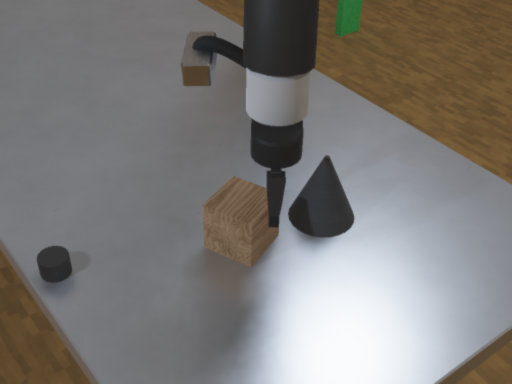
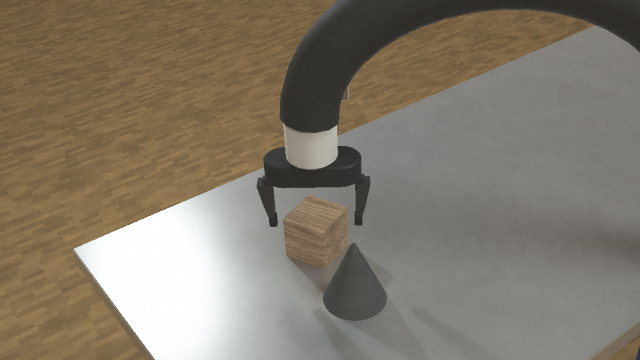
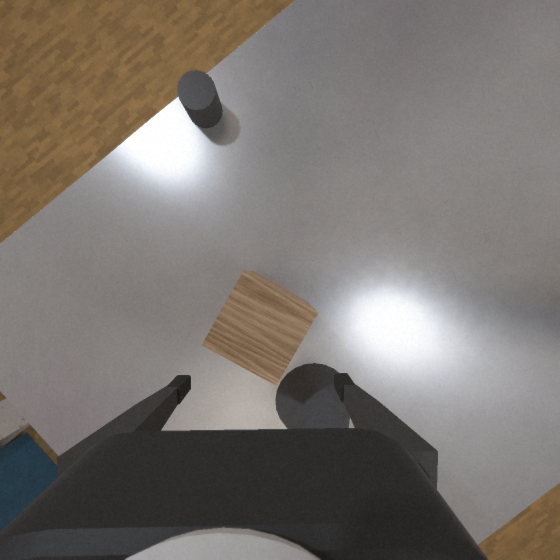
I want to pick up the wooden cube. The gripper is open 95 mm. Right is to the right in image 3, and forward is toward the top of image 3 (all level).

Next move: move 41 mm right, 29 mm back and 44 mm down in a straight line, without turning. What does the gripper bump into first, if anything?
Nothing
